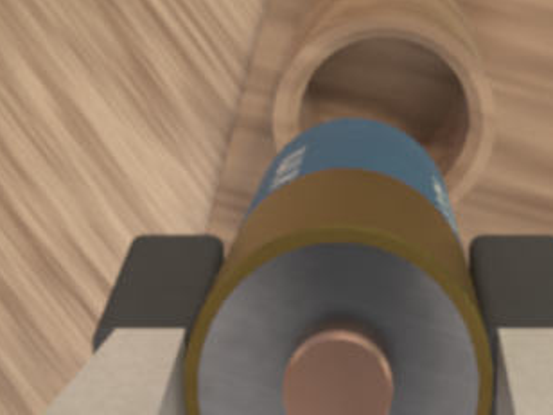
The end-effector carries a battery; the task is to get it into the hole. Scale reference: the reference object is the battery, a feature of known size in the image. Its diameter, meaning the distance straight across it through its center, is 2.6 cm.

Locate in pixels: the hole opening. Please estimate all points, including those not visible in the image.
[384, 123]

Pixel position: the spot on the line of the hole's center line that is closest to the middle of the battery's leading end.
[385, 214]

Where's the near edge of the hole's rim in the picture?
[386, 40]

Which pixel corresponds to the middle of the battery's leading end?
[352, 216]

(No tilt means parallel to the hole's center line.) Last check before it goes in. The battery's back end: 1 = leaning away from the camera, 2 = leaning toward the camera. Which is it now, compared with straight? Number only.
2

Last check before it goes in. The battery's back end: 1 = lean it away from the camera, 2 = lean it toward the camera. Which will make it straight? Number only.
1

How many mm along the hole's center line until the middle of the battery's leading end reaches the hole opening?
30.7 mm

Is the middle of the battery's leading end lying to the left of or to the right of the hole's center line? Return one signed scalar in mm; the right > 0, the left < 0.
-4.4

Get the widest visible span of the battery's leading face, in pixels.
198 px

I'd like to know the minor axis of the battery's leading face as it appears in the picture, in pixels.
194 px

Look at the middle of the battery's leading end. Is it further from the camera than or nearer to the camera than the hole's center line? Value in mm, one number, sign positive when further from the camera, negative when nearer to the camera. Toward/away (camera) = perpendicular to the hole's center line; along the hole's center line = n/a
0.3

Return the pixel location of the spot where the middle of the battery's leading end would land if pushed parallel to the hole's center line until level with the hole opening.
[357, 124]
